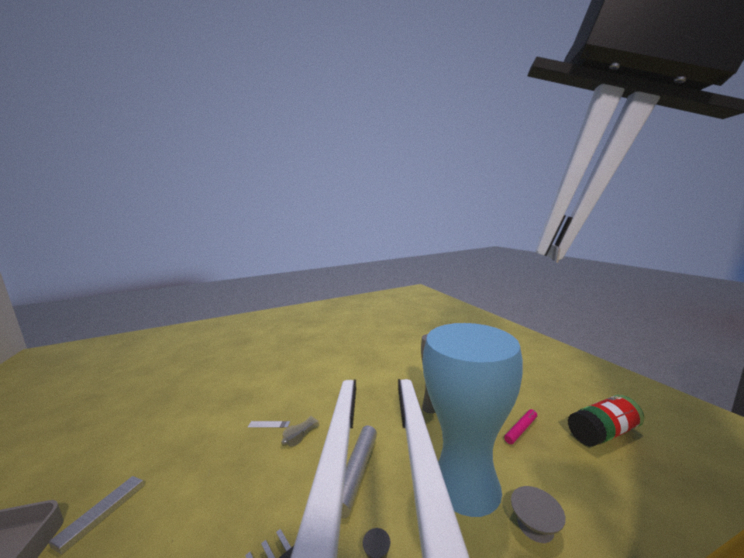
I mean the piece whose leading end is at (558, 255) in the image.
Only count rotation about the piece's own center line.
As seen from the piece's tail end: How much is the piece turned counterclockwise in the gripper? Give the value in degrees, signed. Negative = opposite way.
-17
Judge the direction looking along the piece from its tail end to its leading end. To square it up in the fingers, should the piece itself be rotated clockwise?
No
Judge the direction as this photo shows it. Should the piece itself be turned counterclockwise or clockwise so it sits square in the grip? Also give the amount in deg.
Clockwise, 17°
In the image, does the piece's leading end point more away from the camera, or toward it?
Toward
